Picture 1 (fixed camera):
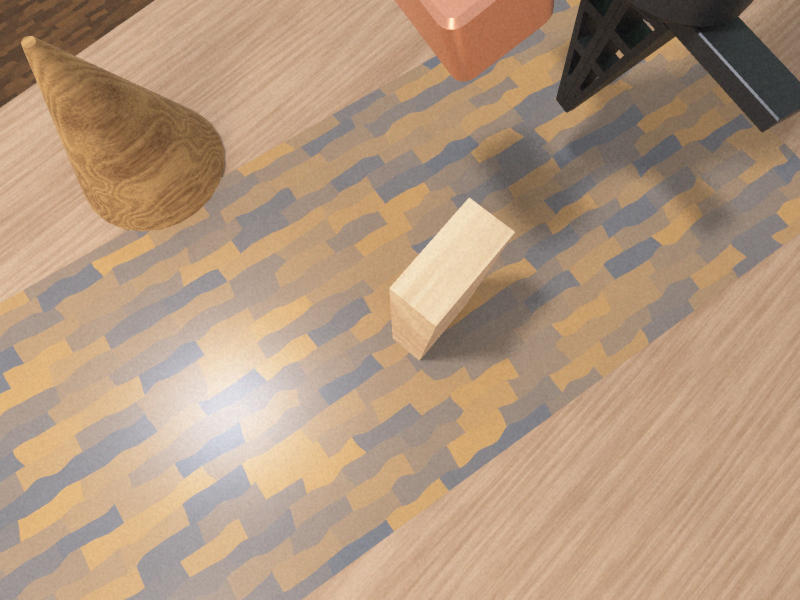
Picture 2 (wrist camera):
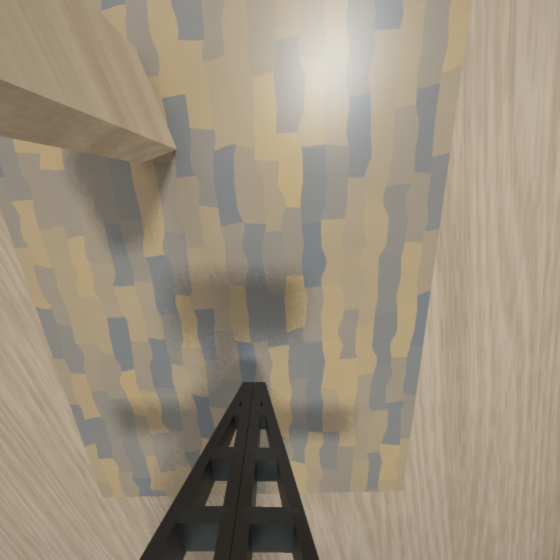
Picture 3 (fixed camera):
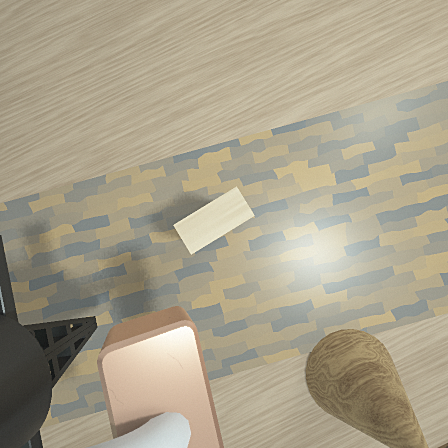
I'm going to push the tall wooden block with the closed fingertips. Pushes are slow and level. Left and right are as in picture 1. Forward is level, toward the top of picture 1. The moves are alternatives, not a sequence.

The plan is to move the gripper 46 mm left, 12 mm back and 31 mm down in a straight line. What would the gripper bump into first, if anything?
Nothing

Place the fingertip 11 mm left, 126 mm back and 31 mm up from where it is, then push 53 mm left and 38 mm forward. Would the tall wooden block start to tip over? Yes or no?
Yes

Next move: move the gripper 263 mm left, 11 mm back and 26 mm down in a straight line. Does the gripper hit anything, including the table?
Yes

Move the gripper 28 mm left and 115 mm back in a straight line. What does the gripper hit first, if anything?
Nothing

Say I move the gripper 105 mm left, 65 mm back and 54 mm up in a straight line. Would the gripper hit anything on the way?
No.
